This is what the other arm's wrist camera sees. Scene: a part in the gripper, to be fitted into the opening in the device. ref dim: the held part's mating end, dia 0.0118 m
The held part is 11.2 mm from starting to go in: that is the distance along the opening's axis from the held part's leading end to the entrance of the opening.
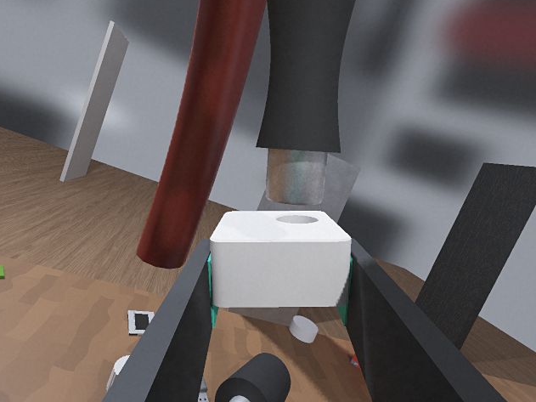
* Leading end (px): (293, 199)
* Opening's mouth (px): (297, 218)
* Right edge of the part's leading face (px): (320, 201)
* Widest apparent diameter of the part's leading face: 55 px
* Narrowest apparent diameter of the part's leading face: 10 px
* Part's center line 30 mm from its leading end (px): (306, 41)
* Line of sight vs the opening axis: 77°
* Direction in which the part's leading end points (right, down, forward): [-0.06, 0.98, 0.18]
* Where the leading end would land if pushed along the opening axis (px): (292, 251)
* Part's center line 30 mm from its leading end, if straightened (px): (295, 42)
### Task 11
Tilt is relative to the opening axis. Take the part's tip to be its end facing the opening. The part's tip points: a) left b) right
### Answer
a
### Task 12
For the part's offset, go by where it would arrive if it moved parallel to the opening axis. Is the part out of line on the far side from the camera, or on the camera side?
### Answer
On the camera side, 31.2 mm.
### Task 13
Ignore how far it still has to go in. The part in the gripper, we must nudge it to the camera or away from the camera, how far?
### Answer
Away from the camera, 31.2 mm.
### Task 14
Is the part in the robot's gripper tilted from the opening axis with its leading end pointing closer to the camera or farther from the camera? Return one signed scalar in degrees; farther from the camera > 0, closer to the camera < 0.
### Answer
1
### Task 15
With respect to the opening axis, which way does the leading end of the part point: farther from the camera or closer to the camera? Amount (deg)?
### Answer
Farther, 1°
